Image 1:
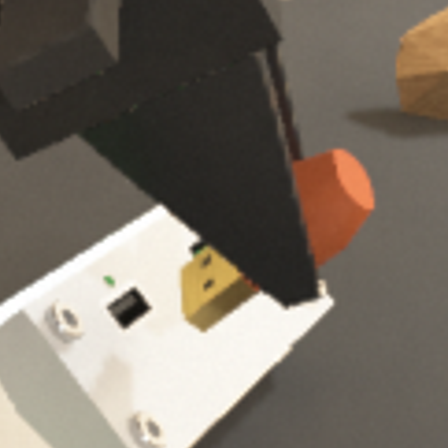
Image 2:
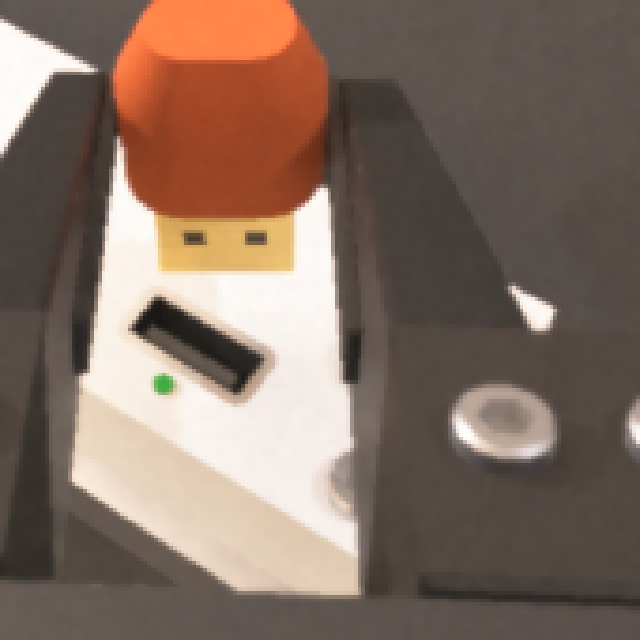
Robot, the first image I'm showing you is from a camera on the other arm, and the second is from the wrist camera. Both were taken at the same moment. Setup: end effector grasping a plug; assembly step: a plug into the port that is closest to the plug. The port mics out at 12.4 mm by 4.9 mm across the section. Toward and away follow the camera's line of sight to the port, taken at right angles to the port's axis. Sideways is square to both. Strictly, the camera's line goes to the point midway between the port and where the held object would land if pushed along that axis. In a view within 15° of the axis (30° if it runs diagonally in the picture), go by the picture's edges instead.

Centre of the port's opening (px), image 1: (129, 307)
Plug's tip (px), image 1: (190, 301)
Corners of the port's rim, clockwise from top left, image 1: (103, 306), (134, 284), (153, 309), (123, 331)
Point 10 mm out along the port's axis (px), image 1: (176, 273)
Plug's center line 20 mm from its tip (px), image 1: (294, 223)
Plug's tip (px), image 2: (227, 253)
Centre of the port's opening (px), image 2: (196, 344)
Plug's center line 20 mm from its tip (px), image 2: (221, 111)
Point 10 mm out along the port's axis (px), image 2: (194, 282)
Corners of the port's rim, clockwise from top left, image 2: (156, 293), (267, 357), (237, 397), (126, 330)
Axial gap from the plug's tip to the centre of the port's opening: 9.0 mm
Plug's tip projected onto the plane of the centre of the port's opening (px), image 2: (226, 309)
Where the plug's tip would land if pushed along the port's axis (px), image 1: (146, 332)

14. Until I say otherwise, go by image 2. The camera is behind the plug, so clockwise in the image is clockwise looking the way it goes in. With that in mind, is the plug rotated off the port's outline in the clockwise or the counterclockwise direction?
It's rotated off in the counterclockwise direction.

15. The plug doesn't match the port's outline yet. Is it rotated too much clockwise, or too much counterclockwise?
It's rotated too much counterclockwise.

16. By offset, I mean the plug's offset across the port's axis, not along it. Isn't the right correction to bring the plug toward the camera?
Yes

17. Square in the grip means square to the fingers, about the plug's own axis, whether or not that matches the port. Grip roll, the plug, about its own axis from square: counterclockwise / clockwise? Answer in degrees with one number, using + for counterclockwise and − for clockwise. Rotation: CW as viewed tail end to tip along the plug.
0.9

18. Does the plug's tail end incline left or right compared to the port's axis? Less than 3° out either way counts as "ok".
ok
